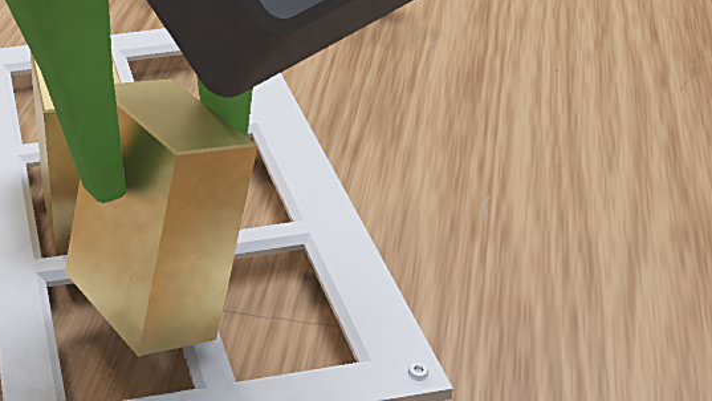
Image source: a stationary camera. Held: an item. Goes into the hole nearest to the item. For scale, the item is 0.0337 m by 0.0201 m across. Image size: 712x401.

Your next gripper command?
Tilt the item's rear end 12° to the left and 9° nearer to the camera, pivoting on its lower end. Turn it 20° clockwise, as seen from its rear end. Shift the item 5.2 mm to the left. Then push it straight in.
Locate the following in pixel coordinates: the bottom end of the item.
(138,306)
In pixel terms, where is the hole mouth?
(116,326)
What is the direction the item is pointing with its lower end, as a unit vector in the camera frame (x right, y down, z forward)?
[-0.16, 0.93, 0.33]
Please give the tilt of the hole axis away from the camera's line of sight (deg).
47°
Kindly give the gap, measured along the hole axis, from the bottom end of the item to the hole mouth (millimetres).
5.7 mm
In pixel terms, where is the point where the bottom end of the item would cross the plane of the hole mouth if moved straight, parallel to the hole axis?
(139,325)
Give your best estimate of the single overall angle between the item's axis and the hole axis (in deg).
15°
